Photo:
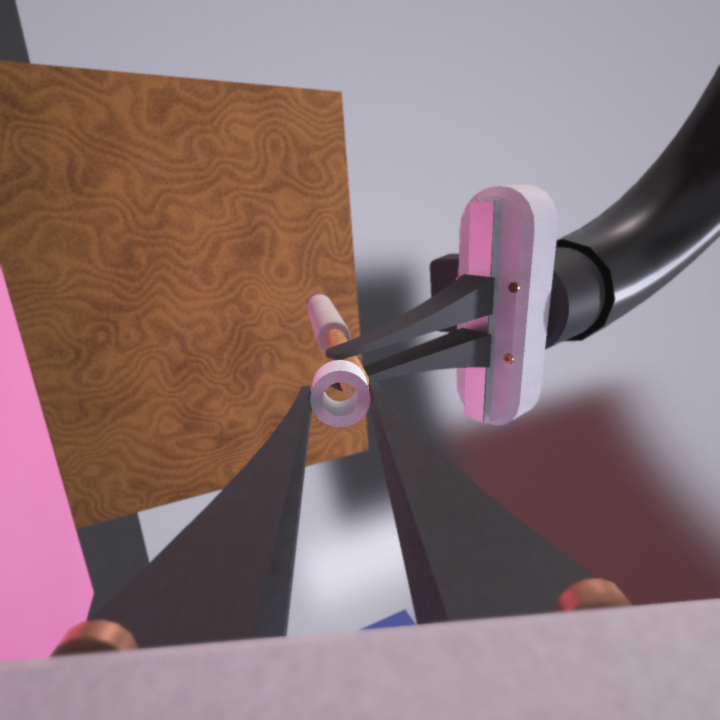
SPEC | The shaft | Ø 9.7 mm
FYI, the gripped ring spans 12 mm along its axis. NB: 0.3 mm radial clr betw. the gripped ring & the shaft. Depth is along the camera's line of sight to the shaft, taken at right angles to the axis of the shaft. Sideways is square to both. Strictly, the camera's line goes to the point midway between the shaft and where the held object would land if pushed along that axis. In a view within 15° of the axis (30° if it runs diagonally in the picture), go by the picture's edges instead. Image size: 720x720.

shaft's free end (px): x=356, y=385
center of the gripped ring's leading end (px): x=339, y=386
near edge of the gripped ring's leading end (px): x=329, y=361
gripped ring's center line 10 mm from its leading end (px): x=340, y=397
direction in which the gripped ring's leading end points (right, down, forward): [-0.06, -0.25, 0.97]
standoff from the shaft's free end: 5.2 mm
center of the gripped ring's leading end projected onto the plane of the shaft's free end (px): x=337, y=380
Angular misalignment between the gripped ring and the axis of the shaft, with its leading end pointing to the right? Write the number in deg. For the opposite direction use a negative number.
+5
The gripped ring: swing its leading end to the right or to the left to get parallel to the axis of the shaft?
left
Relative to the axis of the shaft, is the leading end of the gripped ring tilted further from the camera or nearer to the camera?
further
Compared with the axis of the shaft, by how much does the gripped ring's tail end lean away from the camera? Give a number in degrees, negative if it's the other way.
-7
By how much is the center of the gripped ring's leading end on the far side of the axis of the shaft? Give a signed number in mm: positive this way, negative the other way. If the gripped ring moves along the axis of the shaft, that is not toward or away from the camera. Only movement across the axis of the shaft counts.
-4.2
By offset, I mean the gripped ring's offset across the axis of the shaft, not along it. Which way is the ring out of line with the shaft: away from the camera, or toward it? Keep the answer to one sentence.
It is out of line toward the camera.
